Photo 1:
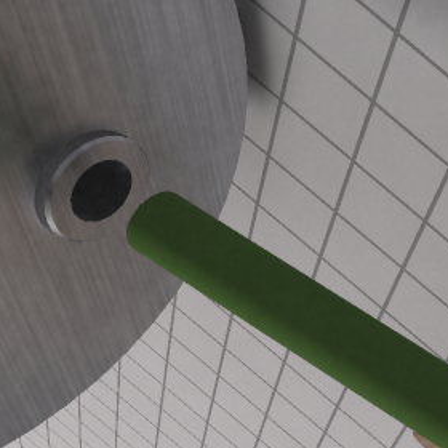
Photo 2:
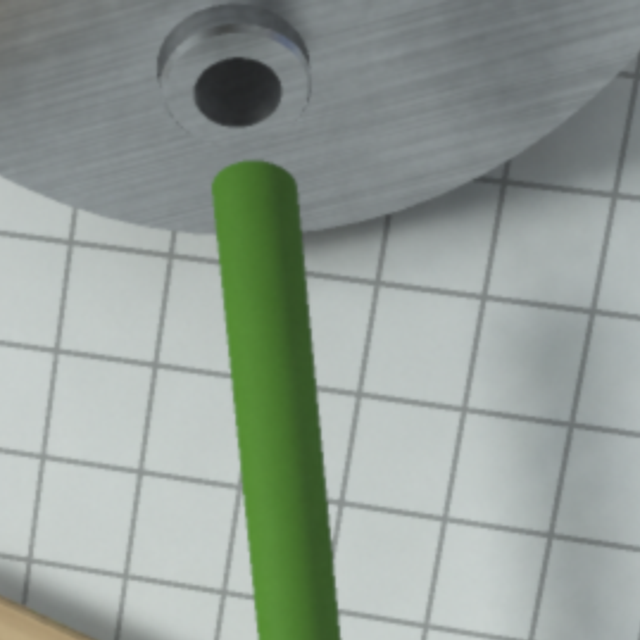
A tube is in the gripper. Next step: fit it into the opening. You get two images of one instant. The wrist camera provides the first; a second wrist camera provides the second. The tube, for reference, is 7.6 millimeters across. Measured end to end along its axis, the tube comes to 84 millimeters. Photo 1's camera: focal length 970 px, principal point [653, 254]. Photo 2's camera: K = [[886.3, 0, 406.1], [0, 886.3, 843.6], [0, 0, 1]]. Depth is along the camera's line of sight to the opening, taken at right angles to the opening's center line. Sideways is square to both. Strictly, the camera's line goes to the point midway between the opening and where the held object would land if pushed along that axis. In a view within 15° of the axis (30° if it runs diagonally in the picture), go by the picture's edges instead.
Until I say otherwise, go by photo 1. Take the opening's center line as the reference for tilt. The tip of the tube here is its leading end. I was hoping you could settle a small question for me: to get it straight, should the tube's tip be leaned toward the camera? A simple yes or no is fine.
No

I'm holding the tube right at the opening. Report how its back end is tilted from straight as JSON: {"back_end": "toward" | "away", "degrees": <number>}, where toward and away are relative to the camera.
{"back_end": "away", "degrees": 4}

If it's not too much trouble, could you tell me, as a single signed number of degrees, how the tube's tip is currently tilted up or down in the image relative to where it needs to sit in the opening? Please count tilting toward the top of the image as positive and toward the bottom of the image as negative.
+2°
